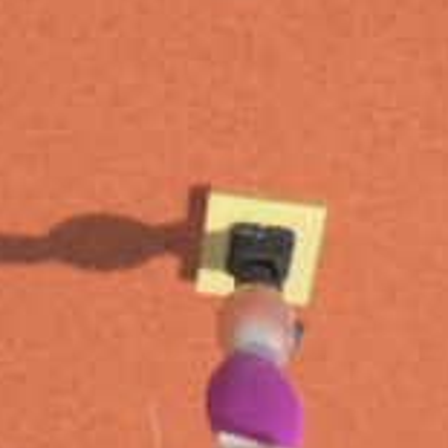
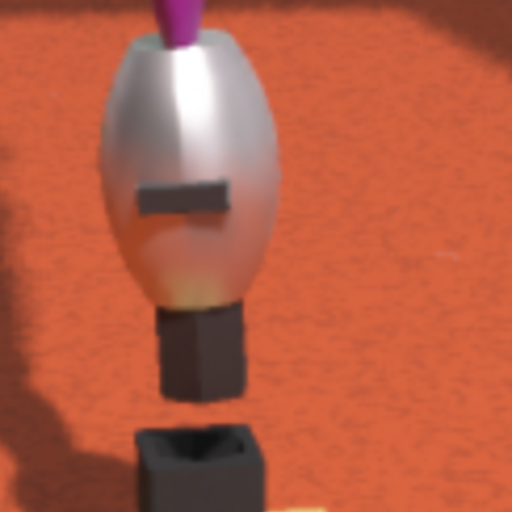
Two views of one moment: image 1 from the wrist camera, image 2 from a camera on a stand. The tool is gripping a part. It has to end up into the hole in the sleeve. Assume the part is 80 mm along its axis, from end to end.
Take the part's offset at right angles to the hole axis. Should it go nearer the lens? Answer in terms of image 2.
Yes
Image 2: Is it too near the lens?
No
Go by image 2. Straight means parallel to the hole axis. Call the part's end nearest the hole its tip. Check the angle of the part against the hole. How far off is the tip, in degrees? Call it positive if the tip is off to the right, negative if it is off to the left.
+2.2°
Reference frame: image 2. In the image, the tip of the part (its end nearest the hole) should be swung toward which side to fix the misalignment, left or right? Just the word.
left
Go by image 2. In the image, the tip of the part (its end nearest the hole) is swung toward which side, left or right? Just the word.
right
